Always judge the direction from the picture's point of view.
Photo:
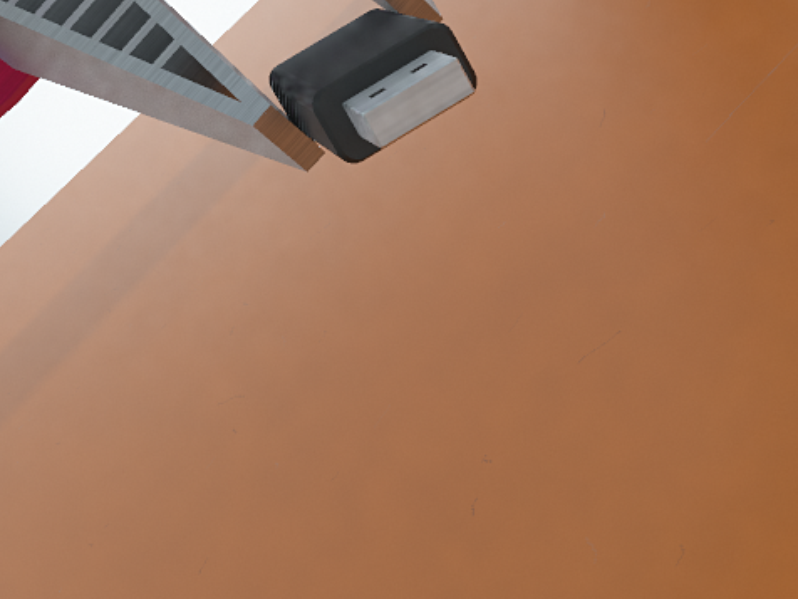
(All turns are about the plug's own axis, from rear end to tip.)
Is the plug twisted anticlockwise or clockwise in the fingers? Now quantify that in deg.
Clockwise, 18°
